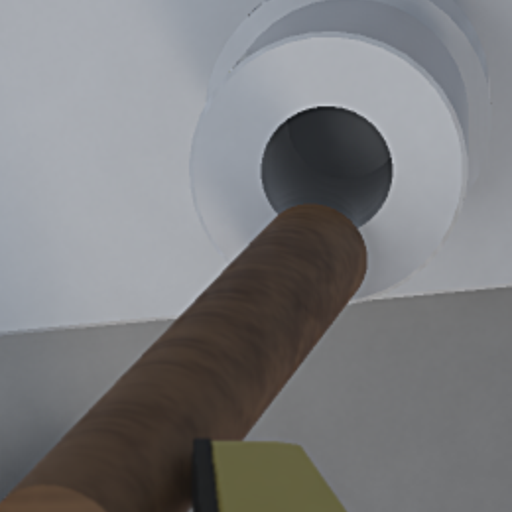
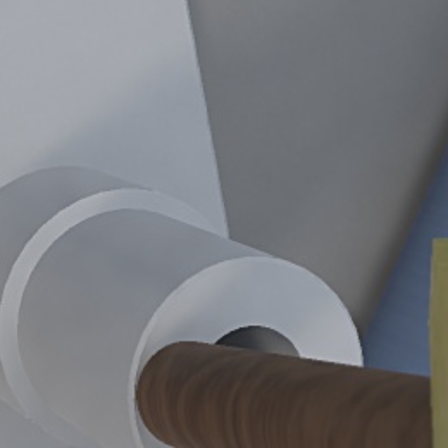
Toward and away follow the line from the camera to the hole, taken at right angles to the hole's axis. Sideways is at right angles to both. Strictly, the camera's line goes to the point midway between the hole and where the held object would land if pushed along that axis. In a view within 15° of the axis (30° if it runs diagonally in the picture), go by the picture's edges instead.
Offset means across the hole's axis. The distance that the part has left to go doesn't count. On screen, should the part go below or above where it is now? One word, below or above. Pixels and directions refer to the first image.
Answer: above
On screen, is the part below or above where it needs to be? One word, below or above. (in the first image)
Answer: below
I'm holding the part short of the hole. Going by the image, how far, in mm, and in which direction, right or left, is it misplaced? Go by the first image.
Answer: 0.7 mm, left
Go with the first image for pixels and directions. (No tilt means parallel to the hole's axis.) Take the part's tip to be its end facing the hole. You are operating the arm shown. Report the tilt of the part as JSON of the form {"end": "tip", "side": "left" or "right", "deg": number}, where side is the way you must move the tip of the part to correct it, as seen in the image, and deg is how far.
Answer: {"end": "tip", "side": "left", "deg": 10}
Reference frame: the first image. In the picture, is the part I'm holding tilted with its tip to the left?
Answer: No
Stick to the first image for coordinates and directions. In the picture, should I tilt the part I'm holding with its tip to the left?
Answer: Yes
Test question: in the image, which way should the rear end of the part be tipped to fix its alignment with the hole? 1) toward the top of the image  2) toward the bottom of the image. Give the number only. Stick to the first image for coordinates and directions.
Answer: 1
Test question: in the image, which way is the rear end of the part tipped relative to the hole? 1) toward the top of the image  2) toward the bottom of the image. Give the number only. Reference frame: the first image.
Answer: 2
